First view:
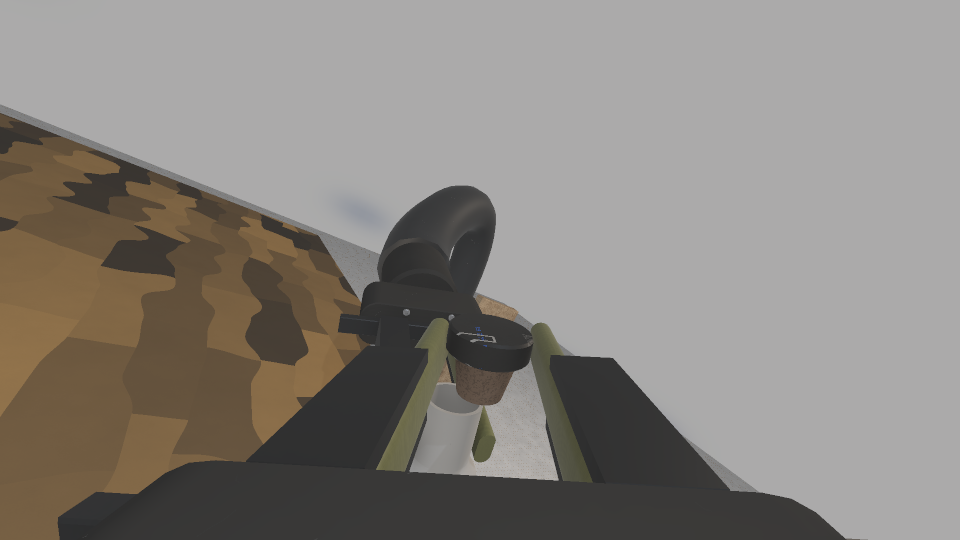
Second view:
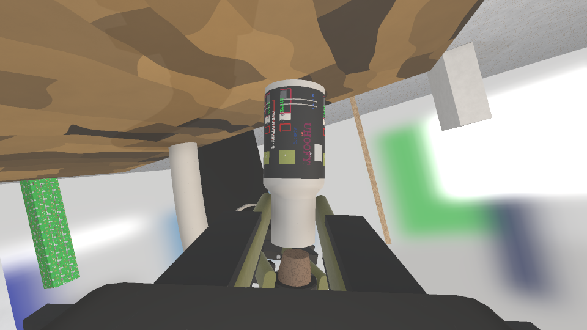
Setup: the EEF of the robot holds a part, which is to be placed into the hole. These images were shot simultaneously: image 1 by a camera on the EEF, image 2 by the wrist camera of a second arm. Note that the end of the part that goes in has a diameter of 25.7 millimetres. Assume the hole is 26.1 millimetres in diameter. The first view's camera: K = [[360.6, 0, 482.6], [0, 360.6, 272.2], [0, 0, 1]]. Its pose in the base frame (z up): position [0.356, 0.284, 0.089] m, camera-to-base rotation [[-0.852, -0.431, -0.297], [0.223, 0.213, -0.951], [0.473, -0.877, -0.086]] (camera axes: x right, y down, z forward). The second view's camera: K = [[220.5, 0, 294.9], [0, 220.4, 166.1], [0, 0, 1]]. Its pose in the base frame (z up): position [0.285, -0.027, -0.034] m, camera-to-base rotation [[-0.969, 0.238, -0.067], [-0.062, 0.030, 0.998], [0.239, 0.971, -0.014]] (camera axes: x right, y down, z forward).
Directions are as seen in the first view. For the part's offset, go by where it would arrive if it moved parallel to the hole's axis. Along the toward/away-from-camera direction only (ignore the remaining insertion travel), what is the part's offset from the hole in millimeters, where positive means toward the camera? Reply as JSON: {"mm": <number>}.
{"mm": 19.6}
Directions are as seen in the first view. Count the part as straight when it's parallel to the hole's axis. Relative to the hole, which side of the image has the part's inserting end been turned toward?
Right
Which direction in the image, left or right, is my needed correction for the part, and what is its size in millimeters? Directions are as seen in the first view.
Left, 10.5 mm
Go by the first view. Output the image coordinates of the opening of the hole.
(454, 397)
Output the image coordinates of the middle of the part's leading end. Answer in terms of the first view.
(479, 392)
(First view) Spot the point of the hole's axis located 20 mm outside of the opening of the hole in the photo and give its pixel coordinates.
(463, 360)
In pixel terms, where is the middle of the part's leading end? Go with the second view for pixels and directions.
(296, 253)
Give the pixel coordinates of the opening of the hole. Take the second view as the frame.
(292, 240)
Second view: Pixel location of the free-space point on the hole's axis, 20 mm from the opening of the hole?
(292, 270)
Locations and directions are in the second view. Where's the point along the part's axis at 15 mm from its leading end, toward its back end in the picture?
(294, 272)
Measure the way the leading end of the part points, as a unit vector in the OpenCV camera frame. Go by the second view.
[0.08, -1.00, 0.01]
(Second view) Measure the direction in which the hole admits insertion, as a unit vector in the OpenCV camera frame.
[0.01, -1.00, 0.03]
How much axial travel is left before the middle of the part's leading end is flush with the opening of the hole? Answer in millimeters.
16.4 mm
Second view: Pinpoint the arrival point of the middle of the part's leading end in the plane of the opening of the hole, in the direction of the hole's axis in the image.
(296, 232)
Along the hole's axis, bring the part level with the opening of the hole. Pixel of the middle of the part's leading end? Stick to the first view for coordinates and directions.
(470, 425)
